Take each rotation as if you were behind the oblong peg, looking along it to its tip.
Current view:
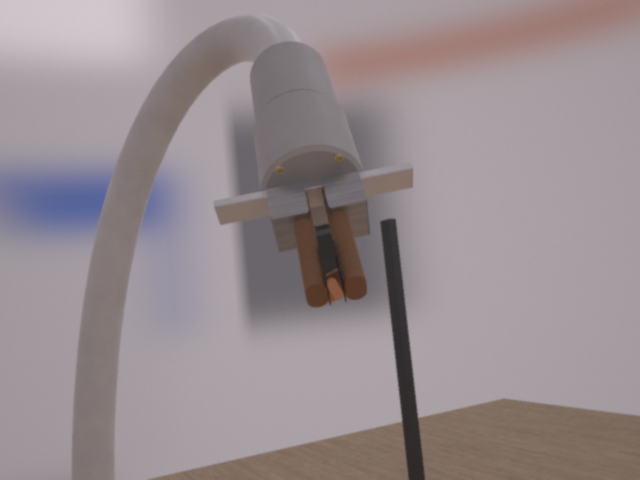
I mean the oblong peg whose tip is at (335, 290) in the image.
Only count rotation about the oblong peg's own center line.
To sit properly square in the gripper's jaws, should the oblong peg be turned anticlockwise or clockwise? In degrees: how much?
18° anticlockwise
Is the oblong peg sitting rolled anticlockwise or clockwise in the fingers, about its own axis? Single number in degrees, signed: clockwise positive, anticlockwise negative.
18
